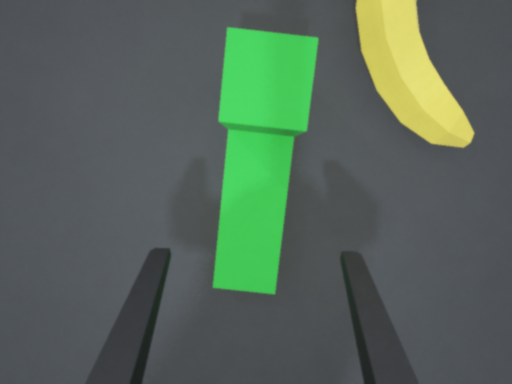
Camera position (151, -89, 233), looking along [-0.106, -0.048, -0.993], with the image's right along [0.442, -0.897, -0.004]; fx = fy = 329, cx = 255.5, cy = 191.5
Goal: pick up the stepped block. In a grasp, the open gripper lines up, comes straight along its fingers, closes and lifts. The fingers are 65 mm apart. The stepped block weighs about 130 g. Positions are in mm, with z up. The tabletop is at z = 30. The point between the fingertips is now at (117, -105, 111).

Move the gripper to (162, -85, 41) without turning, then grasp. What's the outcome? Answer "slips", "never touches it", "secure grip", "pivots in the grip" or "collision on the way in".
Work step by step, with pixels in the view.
Open fingertips: (203, 131) and (317, 133)
Their height above the table: 11 mm
Way in: clear.
The fingers overlap it by 8 mm from their tips.
Width at the pads: 37 mm
Once gripped, the pads press on it about 5° from head-on.
Weight: about 130 g
Center of mass: (260, 143)
The pads can hold that.
Answer: secure grip

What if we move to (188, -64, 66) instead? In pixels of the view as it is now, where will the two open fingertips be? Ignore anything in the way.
(180, 61) and (313, 63)

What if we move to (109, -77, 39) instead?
(154, 206) and (263, 208)

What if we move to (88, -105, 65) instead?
(170, 273) and (293, 276)

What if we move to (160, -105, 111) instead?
(219, 149) and (395, 152)
